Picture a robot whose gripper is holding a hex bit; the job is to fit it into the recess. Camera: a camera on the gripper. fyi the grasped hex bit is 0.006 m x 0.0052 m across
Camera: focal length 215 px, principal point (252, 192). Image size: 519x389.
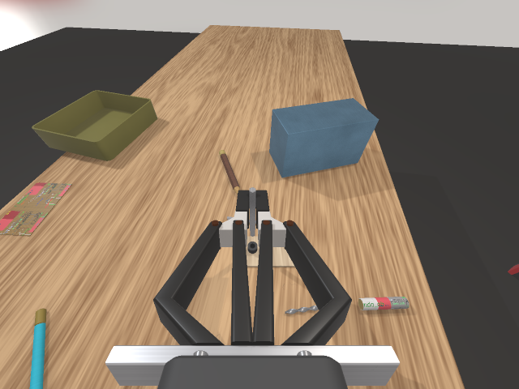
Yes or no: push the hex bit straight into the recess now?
Yes. It's lined up and straight, so push it straight in.

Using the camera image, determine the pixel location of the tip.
(252, 234)

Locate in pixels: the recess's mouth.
(252, 245)

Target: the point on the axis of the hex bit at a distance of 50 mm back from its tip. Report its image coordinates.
(252, 205)

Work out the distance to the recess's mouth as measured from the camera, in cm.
24.9 cm

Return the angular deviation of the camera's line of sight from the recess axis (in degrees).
26°

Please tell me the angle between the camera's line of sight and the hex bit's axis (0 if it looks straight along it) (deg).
29°

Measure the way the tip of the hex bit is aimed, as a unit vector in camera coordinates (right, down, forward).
[0.00, 0.65, 0.76]

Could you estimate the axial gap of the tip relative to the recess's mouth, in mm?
25.6 mm

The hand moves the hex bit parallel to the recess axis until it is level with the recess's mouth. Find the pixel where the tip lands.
(252, 245)
